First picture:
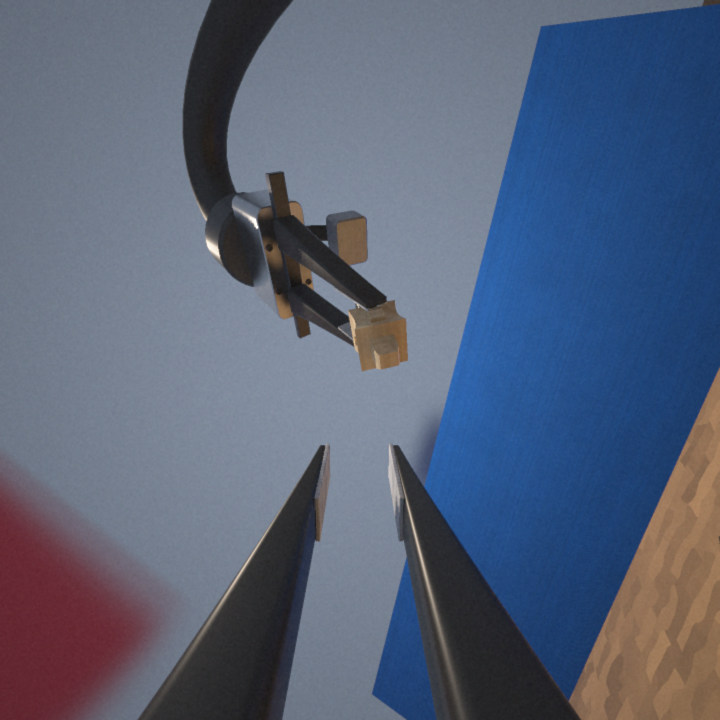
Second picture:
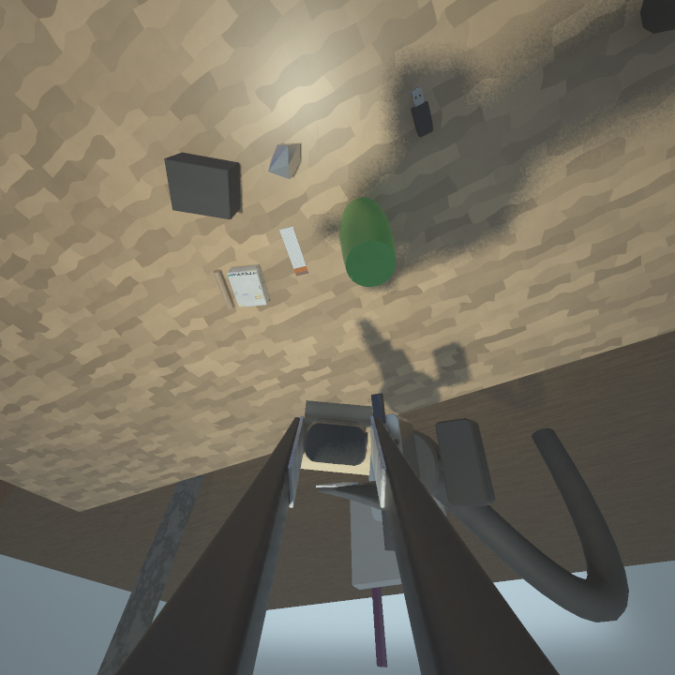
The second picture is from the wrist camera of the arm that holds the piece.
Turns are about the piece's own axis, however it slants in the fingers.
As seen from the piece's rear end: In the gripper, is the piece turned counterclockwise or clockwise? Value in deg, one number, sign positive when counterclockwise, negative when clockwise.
-5
